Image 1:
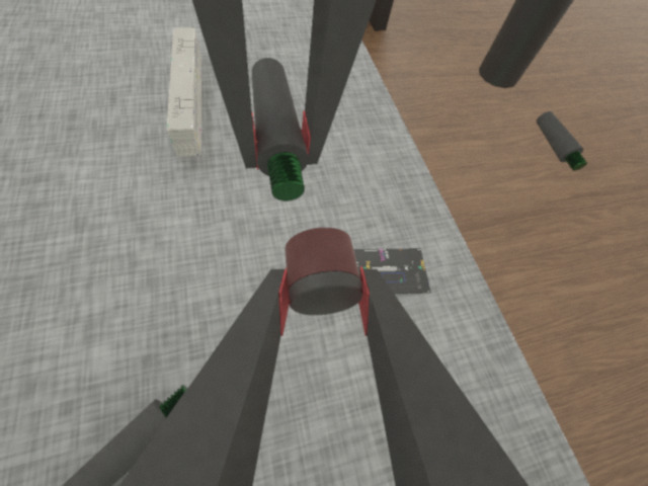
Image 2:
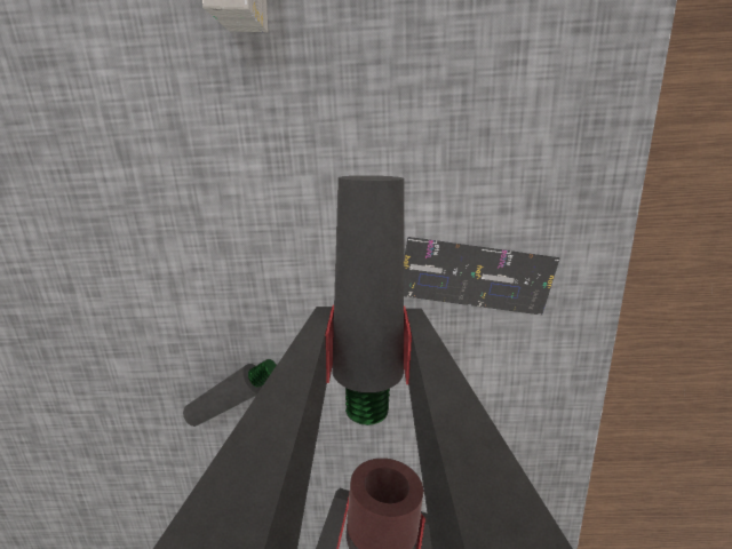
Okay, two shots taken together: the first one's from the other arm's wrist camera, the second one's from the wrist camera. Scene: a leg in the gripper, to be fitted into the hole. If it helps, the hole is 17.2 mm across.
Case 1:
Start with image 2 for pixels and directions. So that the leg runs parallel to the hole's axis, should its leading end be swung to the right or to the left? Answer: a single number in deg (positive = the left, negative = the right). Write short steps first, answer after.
Leading end at (367, 410)
50 mm back along its center line: (369, 281)
If it were straight, that would be at (379, 276)
The difference has a component of 8.4 px to the left
At about 3.09 px/mm, that's 8.4 / 3.09 = 2.7 mm
Its tail end leans asin(2.7 / 50) = 3° that way, so its leading end points to the right
Final answer: 3
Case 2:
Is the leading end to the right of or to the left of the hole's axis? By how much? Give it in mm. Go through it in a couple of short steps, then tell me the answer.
Leading end at (367, 410), hole at (386, 484)
Gap along the axis ≈ 30.5 mm
Pushed straight in, it lands at (360, 481)
Its miss has a component of 26.2 px to the left
Scale that way ≈ 2.64 px/mm
Offset = 26.2 / 2.64 = 9.9 mm
Final answer: left, 9.9 mm
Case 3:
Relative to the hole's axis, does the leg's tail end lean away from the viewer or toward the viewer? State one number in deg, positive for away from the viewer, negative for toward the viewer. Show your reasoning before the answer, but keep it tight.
Leading end at (367, 410)
50 mm back along its center line: (369, 281)
If it were straight, that would be at (379, 276)
The difference has a component of 4.6 px toward the viewer
At about 0.72 px/mm, that's 4.6 / 0.72 = 6.4 mm
Its tail end leans asin(6.4 / 50) = 7° that way, so its leading end points away from the viewer
Final answer: -7
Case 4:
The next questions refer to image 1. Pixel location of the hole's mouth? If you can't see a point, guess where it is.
(318, 246)
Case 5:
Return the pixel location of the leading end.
(288, 192)
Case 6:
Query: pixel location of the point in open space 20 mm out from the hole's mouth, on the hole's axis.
(312, 209)
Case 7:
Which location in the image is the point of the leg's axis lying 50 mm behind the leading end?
(275, 113)
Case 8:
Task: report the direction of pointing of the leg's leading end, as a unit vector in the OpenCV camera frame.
[0.19, 0.89, -0.41]
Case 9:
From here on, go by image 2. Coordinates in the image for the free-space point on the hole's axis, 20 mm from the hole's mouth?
(391, 438)
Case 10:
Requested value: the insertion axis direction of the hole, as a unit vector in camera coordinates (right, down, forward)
[-0.08, 0.97, 0.22]
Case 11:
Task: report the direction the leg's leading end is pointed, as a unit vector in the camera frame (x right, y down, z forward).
[-0.01, 0.94, 0.33]
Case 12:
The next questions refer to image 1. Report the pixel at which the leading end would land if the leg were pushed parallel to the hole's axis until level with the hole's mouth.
(294, 248)
